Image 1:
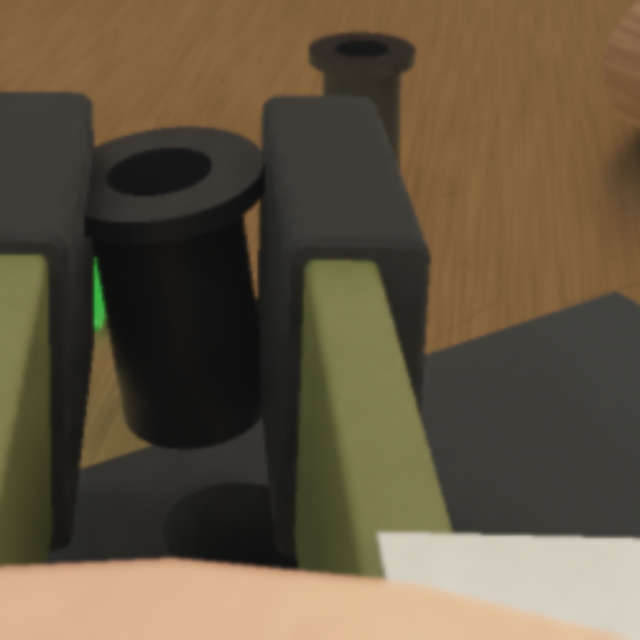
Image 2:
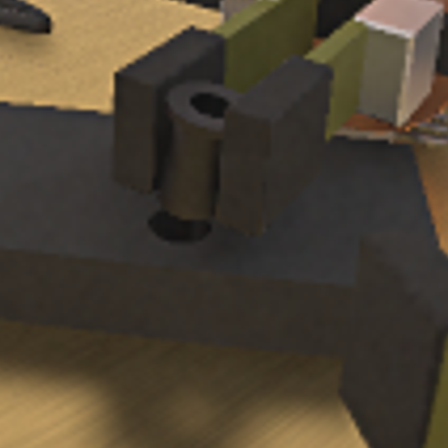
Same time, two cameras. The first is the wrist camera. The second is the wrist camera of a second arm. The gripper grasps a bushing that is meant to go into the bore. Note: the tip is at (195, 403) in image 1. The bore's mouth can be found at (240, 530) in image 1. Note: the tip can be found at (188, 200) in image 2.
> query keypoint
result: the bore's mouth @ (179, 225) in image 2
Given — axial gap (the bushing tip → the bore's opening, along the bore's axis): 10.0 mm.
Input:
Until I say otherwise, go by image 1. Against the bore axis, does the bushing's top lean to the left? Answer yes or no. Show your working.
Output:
Tip at (195, 403)
20 mm back along its center line: (163, 201)
If it were straight, that would be at (189, 196)
The difference has a component of 26.1 px to the left
At about 11.81 px/mm, that's 26.1 / 11.81 = 2.2 mm
Its top leans asin(2.2 / 20) = 6° that way, so its tip points to the right
Answer: yes
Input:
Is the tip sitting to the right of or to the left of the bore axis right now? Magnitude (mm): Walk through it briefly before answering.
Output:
Tip at (195, 403), bore at (240, 530)
Gap along the axis ≈ 10.0 mm
Pushed straight in, it lands at (198, 500)
Its miss has a component of 40.5 px to the left
Scale that way ≈ 11.22 px/mm
Offset = 40.5 / 11.22 = 3.6 mm
Answer: left, 3.6 mm
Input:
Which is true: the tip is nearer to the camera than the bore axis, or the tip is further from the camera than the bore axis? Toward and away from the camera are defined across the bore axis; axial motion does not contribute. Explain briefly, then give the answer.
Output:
Image 1: tip at (195, 403), bore at (240, 530)
Image 2: tip at (188, 200), bore at (179, 225)
Let g be the gap along the axis, d the offset away from image 1's camera, and s the offset to the right in image 1
s ≈ -3.6 mm
In image 1 it looks 10.5 mm out along the axis: 0.8 g + 0.61 d + 0.01 s = 10.5
In image 2 it looks 5.1 mm out along the axis: 0.82 g - 0.51 d + 0.27 s = 5.1
Solving: g = 10.0 mm, d = 4.2 mm
Answer: further
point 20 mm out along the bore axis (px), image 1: (236, 326)
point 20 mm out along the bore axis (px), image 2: (188, 144)
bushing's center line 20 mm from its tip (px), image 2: (209, 118)
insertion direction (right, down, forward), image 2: [0.01, 0.85, 0.52]
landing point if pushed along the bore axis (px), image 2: (183, 240)
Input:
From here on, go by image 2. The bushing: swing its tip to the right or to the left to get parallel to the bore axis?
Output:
right
